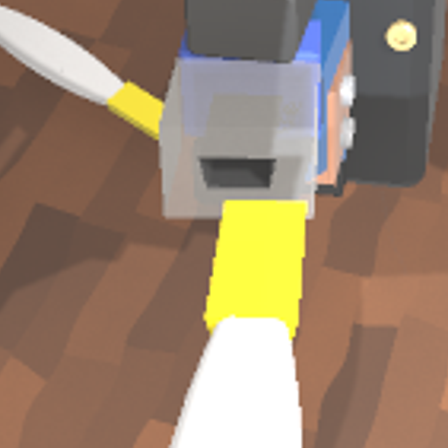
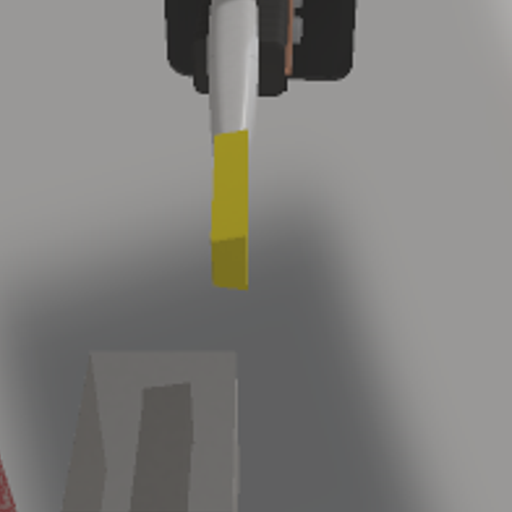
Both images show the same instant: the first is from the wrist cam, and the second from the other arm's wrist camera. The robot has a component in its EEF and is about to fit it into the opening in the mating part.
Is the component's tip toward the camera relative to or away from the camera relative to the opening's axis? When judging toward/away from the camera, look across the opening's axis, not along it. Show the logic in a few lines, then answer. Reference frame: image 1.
Image 1: leading end at [266, 214], opening at [237, 173]
Image 2: leading end at [229, 264], opening at [168, 413]
Let g be the gap along the axis, d the offset away from image 1's camera, and s the offset to the right in image 1
s ≈ 3.6 mm
In image 1 it looks 3.6 mm out along the axis: 0.6 g + 0.8 d - 0.02 s = 3.6
In image 2 it looks 14.1 mm out along the axis: 0.82 g - 0.14 d + 0.56 s = 14.1
Solving: g = 13.8 mm, d = -5.7 mm
=> toward
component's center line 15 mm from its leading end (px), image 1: [253, 324]
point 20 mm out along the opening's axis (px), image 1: [217, 297]
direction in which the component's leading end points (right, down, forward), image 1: [0.00, -0.45, 0.89]
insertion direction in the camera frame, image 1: [0.00, -0.44, 0.90]
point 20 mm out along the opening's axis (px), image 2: [183, 249]
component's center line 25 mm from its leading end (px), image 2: [232, 109]
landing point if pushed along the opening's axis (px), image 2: [225, 382]
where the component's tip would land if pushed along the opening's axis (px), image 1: [275, 135]
